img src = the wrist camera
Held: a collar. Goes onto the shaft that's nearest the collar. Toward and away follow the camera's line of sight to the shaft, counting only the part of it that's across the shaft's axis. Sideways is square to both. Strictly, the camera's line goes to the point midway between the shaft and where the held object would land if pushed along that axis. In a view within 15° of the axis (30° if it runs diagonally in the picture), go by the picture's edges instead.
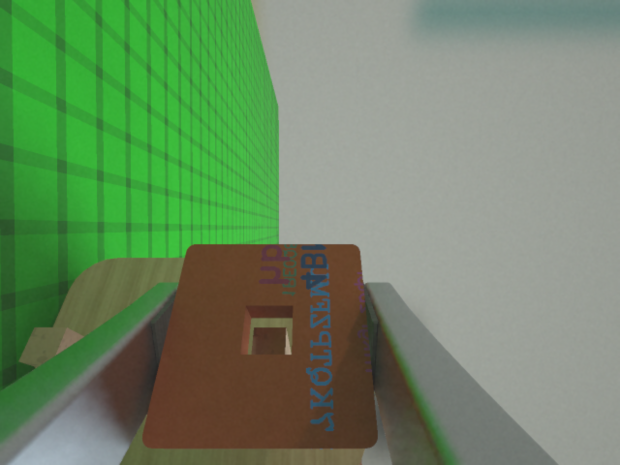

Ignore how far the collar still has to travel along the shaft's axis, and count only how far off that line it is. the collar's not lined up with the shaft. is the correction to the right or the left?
to the left
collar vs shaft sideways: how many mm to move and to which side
1 mm, left
